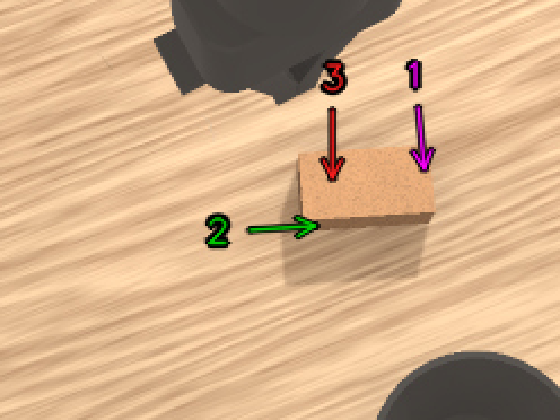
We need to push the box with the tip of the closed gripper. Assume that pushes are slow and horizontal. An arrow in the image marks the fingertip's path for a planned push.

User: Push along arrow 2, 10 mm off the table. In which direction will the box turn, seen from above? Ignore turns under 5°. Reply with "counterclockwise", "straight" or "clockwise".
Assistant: counterclockwise
